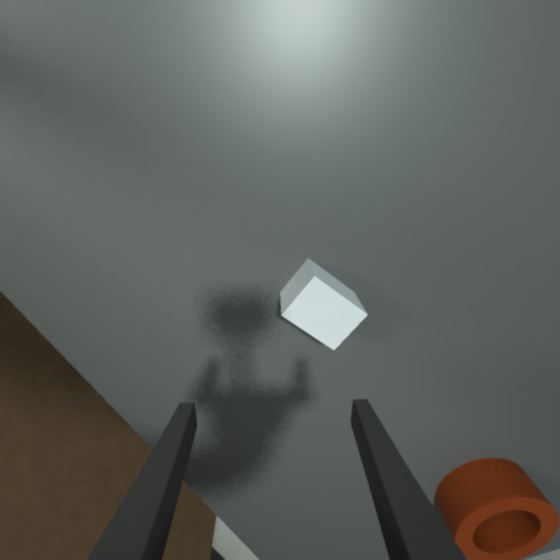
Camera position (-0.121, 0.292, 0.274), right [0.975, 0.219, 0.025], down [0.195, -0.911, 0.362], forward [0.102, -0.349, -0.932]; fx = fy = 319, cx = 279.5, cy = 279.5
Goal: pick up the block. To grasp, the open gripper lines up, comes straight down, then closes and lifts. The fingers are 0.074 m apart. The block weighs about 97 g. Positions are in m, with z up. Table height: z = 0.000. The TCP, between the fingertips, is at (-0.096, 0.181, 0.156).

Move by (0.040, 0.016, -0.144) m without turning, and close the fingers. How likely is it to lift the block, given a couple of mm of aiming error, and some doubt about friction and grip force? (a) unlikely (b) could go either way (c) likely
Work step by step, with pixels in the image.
Open fingertips: (278, 285) and (361, 284)
Their height above the table: 0.012 m
Way in: clear.
The fingers overlap it by 0.035 m from their tips.
They meet a corner or a slope.
That's too steep for friction to hold.
Answer: a

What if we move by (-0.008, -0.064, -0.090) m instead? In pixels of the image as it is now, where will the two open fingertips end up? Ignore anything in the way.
(200, 388) and (292, 386)

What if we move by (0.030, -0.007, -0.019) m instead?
(256, 405) and (390, 403)
